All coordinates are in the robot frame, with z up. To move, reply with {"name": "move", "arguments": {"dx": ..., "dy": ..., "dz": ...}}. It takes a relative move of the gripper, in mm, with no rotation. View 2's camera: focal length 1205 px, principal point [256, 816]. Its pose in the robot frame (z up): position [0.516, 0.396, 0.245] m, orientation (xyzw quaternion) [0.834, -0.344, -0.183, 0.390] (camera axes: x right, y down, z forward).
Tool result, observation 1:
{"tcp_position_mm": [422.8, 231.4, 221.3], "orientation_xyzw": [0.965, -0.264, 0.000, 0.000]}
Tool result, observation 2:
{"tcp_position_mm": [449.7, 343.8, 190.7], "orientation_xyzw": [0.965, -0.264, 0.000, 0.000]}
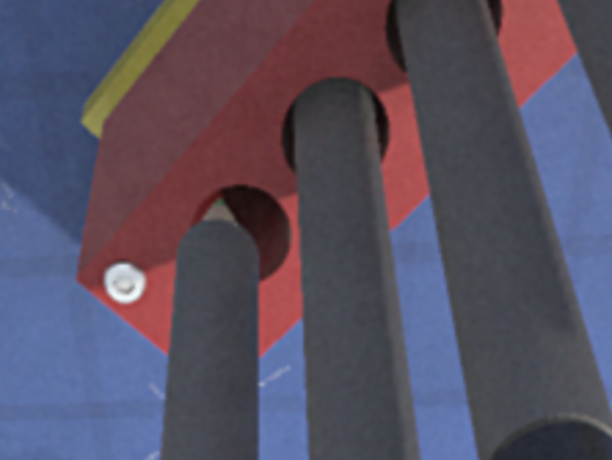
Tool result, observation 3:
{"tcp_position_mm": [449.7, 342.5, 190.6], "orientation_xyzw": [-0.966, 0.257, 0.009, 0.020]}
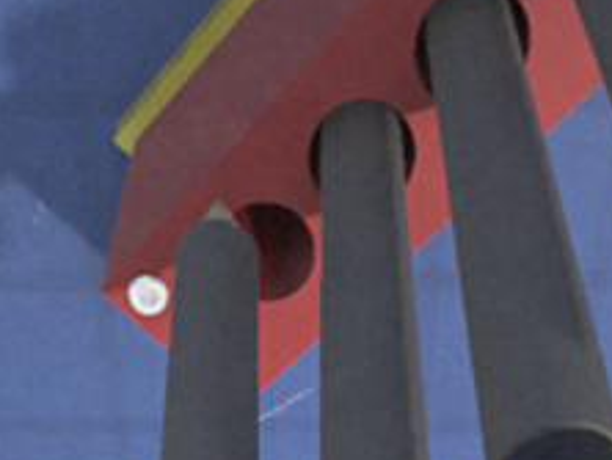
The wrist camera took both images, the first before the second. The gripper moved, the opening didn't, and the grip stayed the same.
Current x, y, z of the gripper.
[449.7, 342.5, 190.6]
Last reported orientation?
[-0.966, 0.257, 0.009, 0.020]
